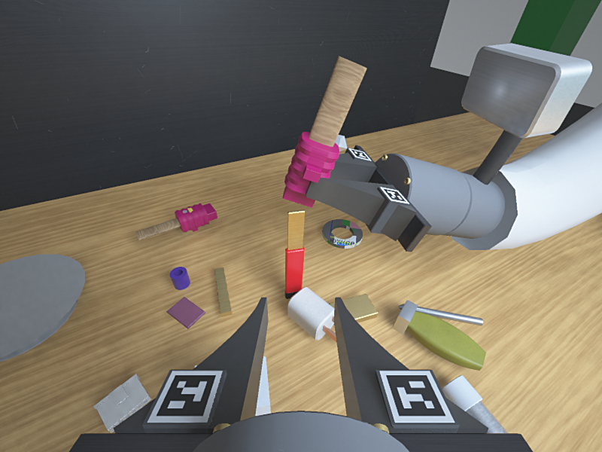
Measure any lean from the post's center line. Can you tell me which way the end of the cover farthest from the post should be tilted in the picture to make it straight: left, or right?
Left
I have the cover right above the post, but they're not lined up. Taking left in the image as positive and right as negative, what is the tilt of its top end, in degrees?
-17°
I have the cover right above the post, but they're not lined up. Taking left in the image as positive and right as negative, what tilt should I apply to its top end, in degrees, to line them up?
17°
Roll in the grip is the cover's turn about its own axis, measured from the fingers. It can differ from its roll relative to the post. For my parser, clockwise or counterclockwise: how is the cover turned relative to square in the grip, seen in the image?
clockwise
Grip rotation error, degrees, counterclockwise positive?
-17°
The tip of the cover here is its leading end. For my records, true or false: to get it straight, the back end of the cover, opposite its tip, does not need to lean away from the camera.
True
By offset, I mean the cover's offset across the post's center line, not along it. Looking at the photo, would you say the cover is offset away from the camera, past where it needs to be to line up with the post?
No
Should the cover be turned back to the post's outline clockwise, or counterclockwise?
counterclockwise
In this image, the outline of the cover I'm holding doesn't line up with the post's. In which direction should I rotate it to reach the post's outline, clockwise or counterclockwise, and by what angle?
Counterclockwise, 17°.
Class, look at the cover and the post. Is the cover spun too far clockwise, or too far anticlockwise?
clockwise
